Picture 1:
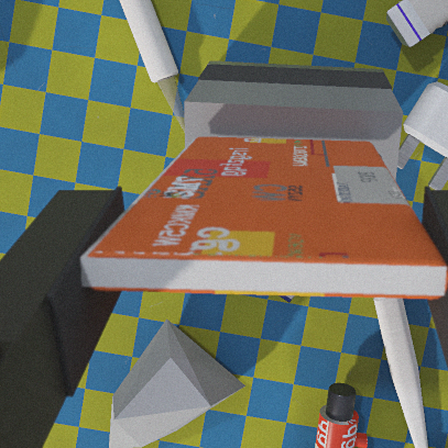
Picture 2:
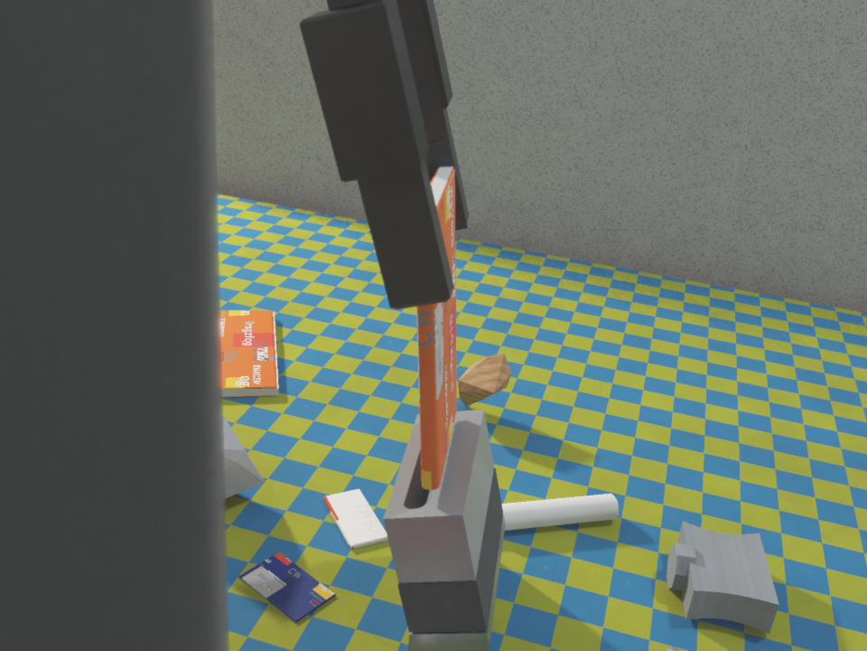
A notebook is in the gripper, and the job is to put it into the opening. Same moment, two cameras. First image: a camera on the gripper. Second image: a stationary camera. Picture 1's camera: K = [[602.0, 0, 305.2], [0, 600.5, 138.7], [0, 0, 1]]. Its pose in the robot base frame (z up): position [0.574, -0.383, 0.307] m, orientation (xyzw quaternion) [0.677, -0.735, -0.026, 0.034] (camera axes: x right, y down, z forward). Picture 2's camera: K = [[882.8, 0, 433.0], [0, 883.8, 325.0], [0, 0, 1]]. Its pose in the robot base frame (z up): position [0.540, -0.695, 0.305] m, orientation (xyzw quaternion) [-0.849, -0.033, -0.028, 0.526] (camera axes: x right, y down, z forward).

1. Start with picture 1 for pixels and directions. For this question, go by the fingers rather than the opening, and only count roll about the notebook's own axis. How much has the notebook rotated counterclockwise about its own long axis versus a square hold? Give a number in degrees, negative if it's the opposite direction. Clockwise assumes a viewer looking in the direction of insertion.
-2

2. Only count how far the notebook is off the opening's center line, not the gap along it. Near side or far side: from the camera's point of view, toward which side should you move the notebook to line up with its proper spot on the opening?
Far side

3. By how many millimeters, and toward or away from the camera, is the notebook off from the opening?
6.2 mm toward the camera.

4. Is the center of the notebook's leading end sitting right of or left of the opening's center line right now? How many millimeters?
left, 3.5 mm

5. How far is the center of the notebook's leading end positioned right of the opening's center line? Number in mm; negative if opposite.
-3.5

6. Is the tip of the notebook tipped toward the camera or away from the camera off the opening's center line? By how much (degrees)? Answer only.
away, 9°

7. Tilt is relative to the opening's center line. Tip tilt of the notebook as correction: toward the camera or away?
As correction, the tip should be tilted 9° toward the camera.

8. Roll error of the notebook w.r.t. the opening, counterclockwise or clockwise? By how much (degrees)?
counterclockwise, 1°
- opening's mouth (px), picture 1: [292, 159]
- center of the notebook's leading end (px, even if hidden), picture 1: [284, 148]
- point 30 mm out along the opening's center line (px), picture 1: [291, 193]
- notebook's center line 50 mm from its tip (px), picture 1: [279, 184]
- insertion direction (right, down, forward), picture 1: [0.00, -0.34, 0.94]
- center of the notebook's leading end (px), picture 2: [440, 445]
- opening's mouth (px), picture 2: [427, 460]
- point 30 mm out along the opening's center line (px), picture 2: [414, 400]
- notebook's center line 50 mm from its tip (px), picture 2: [438, 341]
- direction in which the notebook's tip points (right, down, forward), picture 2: [0.02, 0.90, 0.43]
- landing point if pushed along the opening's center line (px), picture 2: [442, 455]
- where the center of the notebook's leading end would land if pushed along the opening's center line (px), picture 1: [284, 143]
